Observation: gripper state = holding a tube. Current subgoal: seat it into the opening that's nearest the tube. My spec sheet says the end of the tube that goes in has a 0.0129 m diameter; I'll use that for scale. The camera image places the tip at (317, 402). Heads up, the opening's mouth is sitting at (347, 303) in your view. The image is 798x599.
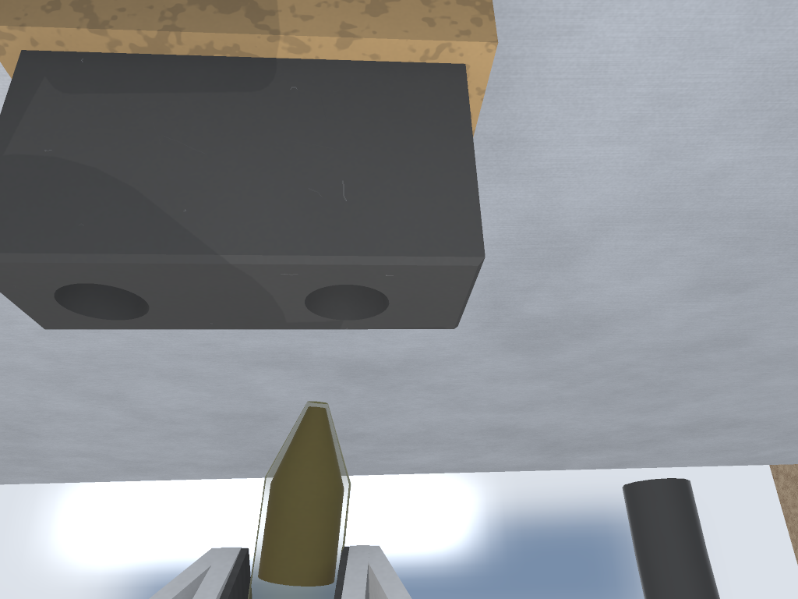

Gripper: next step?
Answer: Tilt the tube's rear end 5° right and 10° towards the camera, pivoting on its tip. Move the tube 4.4 mm right and 0.5 mm away from the camera. Then push it straight in.
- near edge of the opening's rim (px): (348, 284)
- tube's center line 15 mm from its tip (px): (305, 503)
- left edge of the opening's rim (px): (304, 302)
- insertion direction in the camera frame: [-0.03, -0.90, 0.43]
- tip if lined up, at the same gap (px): (346, 403)
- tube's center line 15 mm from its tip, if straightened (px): (314, 503)
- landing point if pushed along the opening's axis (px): (320, 301)
